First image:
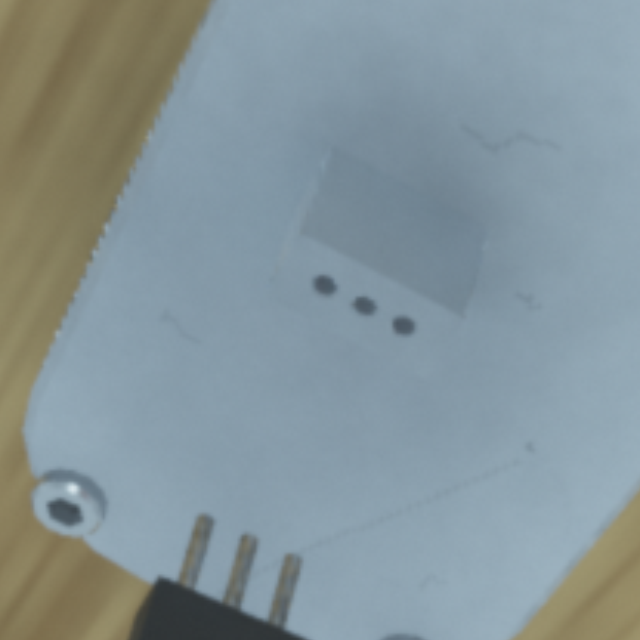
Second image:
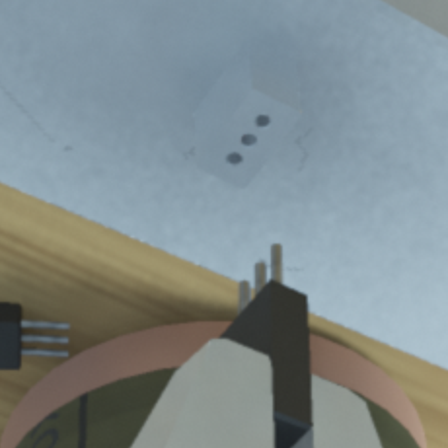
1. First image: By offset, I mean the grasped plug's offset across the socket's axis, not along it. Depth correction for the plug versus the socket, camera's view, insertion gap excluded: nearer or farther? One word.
nearer

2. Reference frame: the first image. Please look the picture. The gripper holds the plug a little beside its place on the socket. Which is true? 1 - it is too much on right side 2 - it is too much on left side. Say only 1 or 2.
2

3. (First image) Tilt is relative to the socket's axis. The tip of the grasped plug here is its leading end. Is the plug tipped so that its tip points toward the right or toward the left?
Its tip points toward the left.

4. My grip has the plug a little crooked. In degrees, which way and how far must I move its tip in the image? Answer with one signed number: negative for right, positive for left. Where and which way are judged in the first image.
-2°
